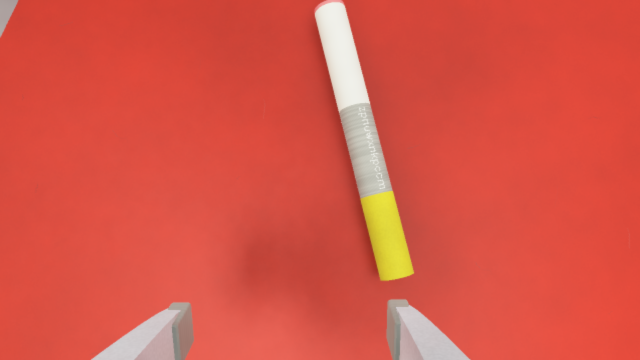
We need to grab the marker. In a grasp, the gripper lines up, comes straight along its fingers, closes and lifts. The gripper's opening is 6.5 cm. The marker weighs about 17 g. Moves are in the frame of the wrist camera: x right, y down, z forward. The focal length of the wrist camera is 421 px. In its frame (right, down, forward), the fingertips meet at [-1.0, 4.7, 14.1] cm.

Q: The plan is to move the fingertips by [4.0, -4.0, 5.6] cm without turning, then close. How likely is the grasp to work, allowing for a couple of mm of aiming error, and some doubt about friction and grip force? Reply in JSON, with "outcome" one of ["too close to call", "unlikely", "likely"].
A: {"outcome": "unlikely"}

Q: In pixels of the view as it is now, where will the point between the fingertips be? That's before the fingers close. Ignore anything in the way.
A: [383, 196]

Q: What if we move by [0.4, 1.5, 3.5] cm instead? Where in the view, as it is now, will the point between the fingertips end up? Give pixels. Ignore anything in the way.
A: [304, 329]
